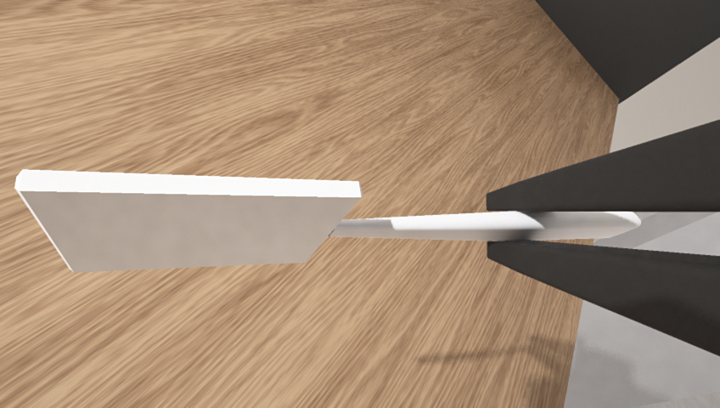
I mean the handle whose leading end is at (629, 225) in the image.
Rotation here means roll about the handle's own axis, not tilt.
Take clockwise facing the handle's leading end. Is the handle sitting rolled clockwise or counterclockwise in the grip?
clockwise
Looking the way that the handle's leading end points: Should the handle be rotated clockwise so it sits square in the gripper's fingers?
yes
